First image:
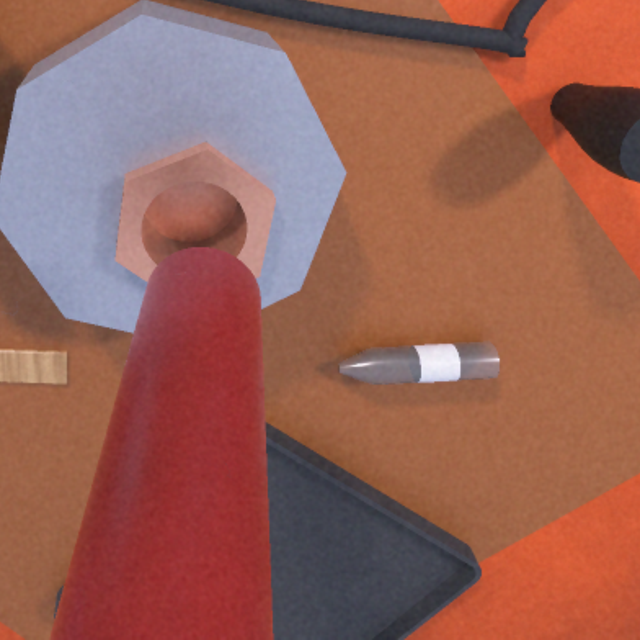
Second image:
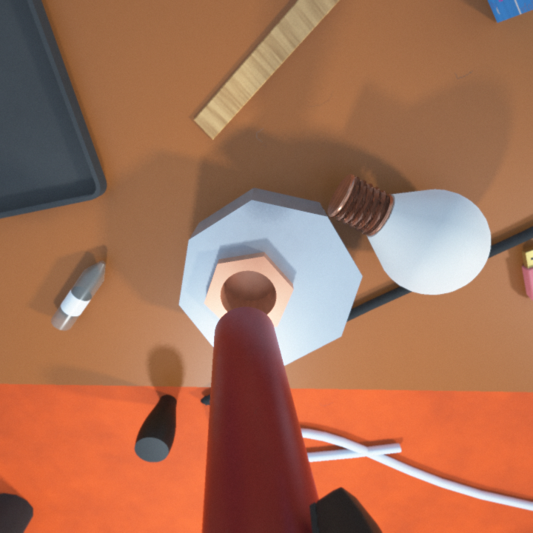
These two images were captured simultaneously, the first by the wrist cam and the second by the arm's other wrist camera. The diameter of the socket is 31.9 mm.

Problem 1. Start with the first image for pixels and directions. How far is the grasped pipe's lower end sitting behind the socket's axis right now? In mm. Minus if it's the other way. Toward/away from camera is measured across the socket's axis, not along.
-0.1

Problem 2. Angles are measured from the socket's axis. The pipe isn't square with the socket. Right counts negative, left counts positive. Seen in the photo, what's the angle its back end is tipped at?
7°

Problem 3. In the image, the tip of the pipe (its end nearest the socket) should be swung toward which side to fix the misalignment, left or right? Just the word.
left

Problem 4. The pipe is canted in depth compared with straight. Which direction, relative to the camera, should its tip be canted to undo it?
Toward the camera

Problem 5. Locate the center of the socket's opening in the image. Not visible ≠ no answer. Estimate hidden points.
[194, 230]

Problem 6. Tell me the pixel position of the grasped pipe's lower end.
[202, 299]

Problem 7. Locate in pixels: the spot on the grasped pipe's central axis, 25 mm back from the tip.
[195, 356]

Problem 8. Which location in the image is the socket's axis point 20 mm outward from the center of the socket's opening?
[198, 262]

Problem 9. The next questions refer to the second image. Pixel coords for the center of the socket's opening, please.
[248, 296]

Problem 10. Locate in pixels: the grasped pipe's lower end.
[244, 334]

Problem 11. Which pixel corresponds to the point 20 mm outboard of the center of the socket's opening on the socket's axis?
[246, 314]

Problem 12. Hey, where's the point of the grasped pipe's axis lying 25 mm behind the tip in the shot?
[247, 364]

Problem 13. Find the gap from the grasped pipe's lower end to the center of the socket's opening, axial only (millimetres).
39.5

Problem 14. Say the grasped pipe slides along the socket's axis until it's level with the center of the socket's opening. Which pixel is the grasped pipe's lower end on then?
[248, 296]

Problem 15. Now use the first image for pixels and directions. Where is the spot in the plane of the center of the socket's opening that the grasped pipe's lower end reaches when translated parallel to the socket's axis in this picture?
[193, 230]
